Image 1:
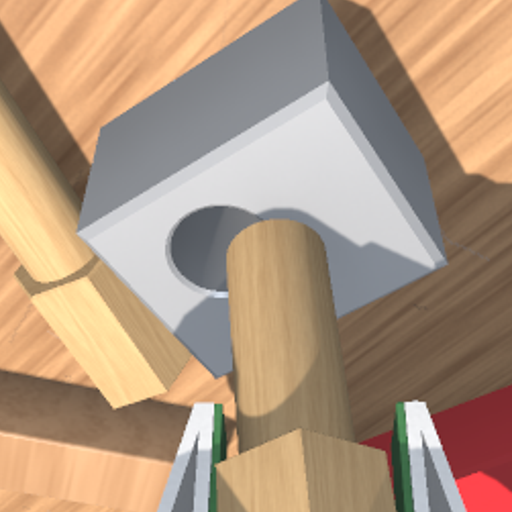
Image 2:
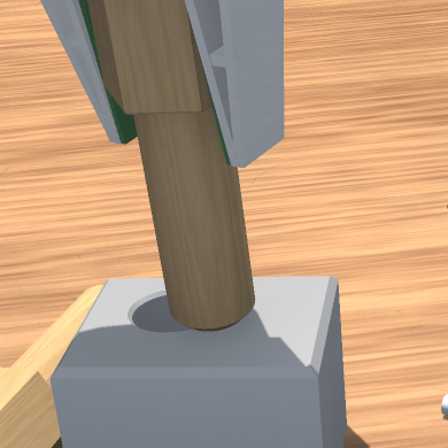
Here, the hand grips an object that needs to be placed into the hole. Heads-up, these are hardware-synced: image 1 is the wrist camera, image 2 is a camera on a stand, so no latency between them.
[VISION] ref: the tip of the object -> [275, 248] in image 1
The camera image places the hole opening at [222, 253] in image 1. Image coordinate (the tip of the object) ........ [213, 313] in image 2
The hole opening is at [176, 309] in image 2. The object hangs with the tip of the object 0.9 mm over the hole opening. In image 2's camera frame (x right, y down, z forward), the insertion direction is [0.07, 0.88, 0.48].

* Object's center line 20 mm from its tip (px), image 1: [285, 345]
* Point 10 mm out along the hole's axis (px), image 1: [220, 293]
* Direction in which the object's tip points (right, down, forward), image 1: [-0.08, -0.78, 0.62]
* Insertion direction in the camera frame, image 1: [-0.02, -0.71, 0.71]
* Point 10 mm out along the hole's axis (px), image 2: [169, 259]
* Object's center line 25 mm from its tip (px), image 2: [194, 189]
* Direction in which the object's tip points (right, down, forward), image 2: [0.09, 0.81, 0.58]
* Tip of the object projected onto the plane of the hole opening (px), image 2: [214, 317]
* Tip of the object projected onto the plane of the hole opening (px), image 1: [275, 245]

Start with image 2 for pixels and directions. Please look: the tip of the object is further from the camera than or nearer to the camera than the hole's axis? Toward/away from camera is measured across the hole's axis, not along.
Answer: Nearer

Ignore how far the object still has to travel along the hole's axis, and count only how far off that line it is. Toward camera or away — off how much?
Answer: 5.1 mm toward the camera.

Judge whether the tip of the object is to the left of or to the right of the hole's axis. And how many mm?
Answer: Right, 6.6 mm

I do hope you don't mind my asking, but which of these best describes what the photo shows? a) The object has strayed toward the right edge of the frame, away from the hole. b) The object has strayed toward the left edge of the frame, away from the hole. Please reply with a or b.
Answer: a

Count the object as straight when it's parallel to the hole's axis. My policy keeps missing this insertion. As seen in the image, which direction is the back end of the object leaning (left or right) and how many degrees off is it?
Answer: Left, 2 degrees

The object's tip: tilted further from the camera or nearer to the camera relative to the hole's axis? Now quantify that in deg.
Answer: Further, 7°

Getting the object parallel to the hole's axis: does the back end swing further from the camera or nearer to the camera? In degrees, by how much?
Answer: Further, 7°

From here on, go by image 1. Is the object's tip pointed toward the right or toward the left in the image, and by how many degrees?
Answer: Toward the left, 4°

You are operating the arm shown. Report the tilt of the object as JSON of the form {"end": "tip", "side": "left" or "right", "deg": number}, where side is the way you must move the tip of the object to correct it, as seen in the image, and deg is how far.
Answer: {"end": "tip", "side": "right", "deg": 4}

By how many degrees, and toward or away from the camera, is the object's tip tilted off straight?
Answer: 6 degrees, toward the camera.

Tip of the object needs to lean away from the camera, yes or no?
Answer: Yes
